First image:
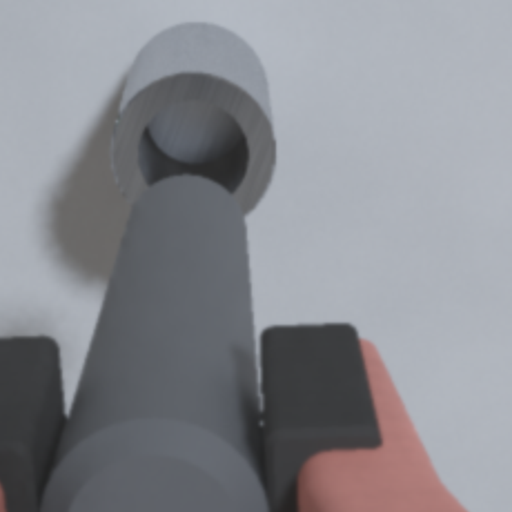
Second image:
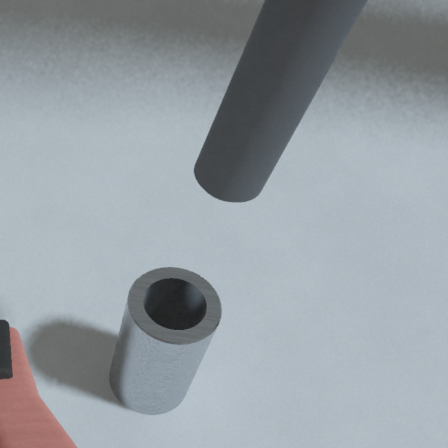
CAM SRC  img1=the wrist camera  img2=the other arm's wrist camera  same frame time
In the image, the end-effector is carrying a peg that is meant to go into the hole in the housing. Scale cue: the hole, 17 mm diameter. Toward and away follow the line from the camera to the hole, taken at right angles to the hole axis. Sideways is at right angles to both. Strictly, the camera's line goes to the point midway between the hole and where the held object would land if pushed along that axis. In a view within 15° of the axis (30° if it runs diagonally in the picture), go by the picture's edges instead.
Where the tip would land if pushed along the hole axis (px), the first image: (193, 142)
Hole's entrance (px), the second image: (174, 303)
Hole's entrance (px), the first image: (193, 155)
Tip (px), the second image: (225, 182)

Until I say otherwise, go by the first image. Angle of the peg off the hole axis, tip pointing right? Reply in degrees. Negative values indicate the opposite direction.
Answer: 0
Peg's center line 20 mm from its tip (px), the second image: (262, 106)
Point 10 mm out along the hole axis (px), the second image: (182, 281)

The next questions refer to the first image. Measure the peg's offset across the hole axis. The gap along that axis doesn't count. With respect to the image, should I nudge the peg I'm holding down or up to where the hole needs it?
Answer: down

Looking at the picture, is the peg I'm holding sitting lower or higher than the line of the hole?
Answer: higher
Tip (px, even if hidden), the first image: (186, 232)
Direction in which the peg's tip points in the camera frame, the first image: [-0.03, -0.31, 0.95]
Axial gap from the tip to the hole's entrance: 44.9 mm
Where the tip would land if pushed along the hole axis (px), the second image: (182, 302)
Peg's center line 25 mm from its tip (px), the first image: (181, 279)
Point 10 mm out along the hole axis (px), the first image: (192, 173)

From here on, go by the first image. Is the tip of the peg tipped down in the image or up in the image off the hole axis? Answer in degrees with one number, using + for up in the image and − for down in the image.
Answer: -6

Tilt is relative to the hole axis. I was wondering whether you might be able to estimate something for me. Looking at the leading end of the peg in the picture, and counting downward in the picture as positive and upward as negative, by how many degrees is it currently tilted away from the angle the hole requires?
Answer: +6°

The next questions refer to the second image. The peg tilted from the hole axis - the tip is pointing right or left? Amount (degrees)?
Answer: 5° left

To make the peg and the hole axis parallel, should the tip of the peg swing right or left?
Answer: Right

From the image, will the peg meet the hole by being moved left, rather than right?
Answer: Yes

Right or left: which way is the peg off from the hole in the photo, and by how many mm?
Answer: Right, 1.6 mm
